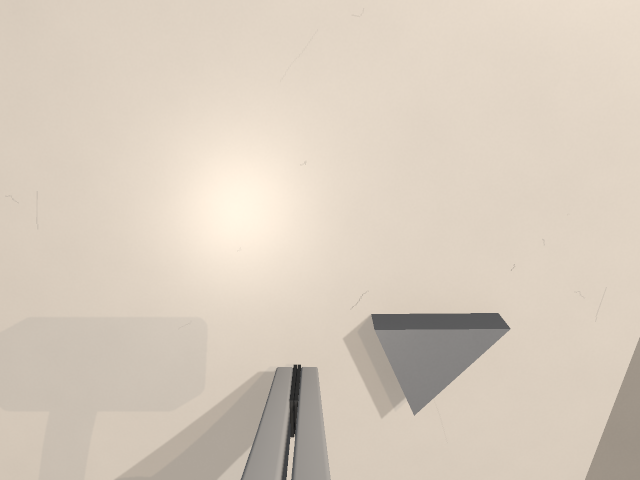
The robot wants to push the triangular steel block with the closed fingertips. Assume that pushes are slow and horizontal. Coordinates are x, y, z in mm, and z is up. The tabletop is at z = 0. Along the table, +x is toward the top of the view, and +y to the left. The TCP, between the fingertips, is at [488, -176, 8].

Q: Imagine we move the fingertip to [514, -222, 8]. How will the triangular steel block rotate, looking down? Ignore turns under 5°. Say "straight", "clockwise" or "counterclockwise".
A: clockwise

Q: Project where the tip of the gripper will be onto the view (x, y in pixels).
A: [435, 311]

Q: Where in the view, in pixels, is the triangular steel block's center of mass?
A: [429, 350]

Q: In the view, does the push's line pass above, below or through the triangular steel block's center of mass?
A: Above it
